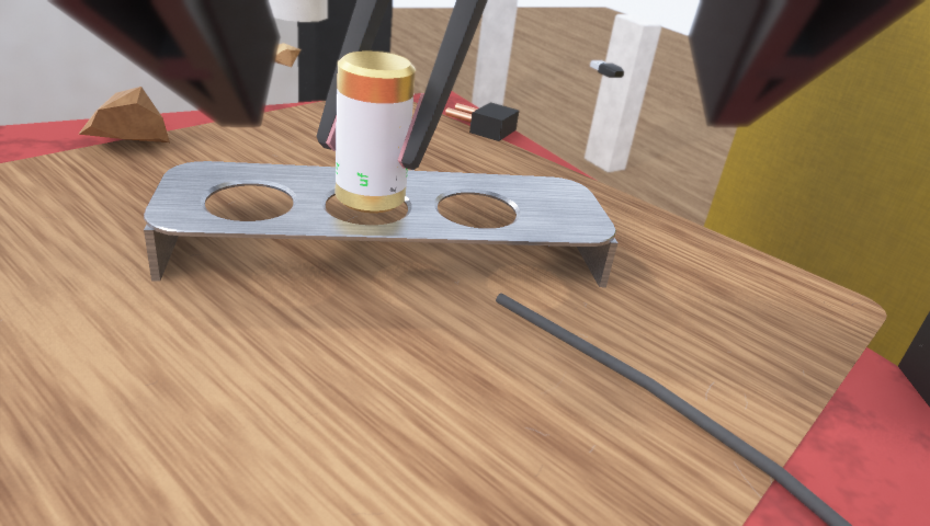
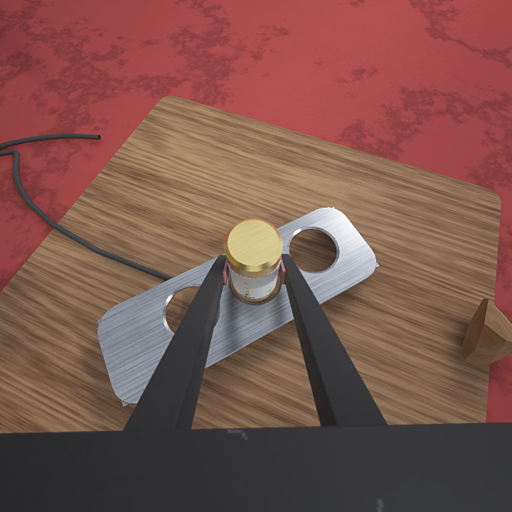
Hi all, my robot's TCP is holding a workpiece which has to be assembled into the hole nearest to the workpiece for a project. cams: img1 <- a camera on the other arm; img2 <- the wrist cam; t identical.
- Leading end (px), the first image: (370, 199)
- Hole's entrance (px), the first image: (367, 203)
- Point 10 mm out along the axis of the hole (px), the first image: (368, 180)
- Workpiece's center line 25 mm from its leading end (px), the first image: (373, 138)
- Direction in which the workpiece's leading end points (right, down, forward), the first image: [-0.12, 0.84, 0.52]
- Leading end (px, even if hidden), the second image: (254, 281)
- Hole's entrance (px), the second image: (255, 278)
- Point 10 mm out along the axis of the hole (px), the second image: (255, 272)
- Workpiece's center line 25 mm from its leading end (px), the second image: (254, 266)
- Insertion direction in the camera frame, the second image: [0.00, 0.41, 0.91]
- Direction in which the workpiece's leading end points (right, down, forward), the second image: [0.01, 0.41, 0.91]
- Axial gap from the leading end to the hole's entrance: 1 mm
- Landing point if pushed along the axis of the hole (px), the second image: (254, 281)
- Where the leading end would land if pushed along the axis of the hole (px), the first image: (370, 201)

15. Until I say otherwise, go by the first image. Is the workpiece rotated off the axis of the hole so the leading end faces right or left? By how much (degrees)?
0°

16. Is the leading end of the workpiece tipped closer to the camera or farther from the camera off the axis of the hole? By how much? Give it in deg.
0°

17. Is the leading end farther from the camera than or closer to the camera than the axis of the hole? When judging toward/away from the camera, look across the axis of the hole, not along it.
Farther

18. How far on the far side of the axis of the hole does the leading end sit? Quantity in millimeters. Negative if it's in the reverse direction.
2
